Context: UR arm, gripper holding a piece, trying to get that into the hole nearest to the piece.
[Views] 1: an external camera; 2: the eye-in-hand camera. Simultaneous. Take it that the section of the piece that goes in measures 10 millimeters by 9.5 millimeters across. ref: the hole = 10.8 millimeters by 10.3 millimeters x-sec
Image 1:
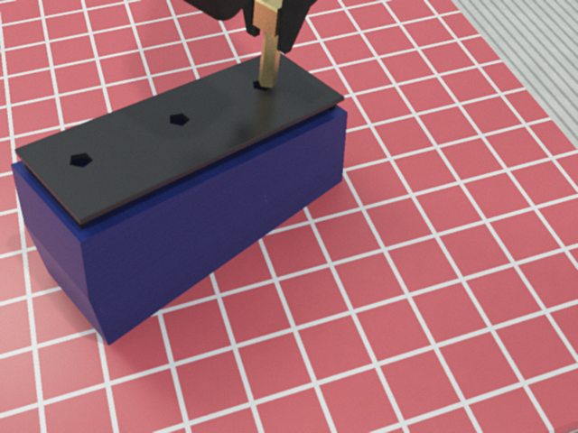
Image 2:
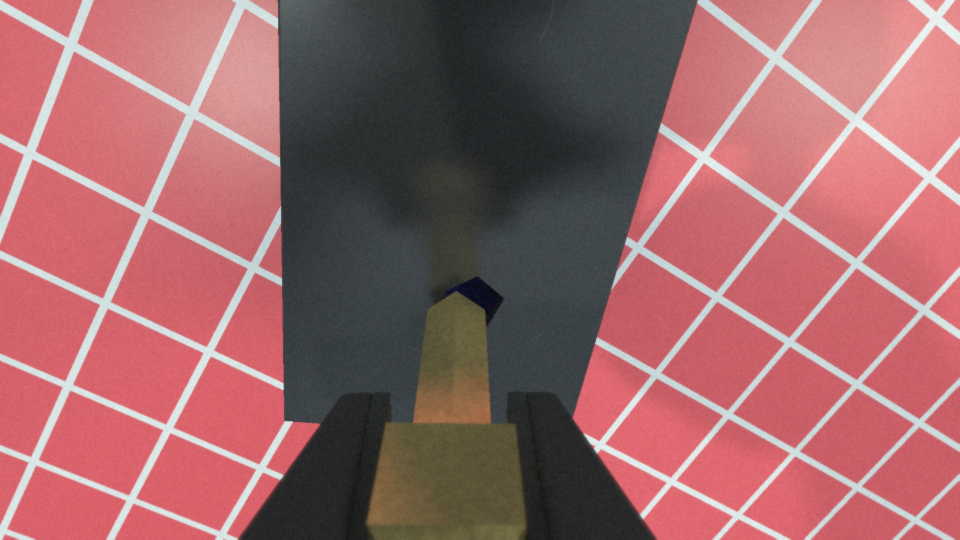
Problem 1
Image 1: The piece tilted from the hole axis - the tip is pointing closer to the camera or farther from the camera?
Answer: Farther

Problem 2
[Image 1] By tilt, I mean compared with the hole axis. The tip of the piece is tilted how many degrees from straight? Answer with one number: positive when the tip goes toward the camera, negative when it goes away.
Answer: -2°

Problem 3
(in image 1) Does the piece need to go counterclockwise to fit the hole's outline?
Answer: No

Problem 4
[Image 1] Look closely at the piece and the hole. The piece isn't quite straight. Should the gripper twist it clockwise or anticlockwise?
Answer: clockwise

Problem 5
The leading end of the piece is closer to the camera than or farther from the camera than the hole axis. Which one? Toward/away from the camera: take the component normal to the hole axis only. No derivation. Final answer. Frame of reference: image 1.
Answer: Closer

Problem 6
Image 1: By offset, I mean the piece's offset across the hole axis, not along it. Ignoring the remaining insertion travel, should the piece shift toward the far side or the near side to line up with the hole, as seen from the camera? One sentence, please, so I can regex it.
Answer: It should shift toward the far side.

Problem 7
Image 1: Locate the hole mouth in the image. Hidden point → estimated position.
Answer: (261, 85)

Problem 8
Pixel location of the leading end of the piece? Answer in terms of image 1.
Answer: (267, 82)

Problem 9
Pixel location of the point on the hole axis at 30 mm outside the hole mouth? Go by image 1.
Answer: (266, 36)

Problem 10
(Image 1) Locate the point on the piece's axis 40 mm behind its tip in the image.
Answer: (274, 17)

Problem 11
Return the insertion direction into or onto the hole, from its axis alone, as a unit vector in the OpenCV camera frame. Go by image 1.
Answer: [-0.11, 0.71, 0.70]

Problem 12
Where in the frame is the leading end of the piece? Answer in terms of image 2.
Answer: (456, 317)

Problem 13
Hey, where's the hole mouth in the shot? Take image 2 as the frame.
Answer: (473, 303)

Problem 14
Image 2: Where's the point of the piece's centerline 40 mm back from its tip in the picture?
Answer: (449, 503)

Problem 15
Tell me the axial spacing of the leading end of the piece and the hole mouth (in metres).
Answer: 0.0030 m

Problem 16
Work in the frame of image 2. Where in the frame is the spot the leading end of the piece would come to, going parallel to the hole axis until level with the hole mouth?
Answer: (456, 308)

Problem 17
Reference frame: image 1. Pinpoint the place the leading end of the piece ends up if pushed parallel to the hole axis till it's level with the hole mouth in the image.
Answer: (266, 87)
